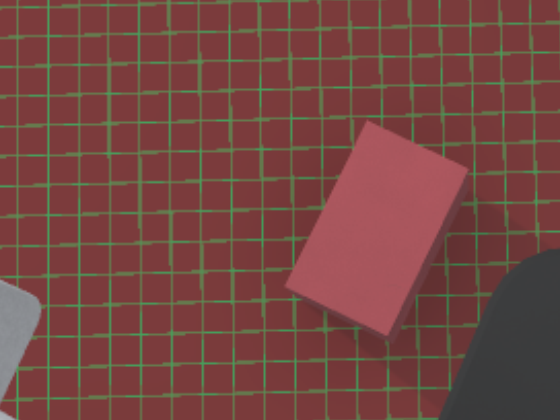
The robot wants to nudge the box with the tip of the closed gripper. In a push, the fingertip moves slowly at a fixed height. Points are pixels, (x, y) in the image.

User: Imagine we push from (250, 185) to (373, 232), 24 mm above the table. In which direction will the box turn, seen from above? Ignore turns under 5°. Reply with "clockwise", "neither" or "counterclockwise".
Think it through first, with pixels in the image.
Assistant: In the image, it goes mostly right.
The center of mass is at (380, 236).
The push's line passes through the center of mass.
Pushing right, through the center of mass, slides it with almost no turn.
Answer: neither
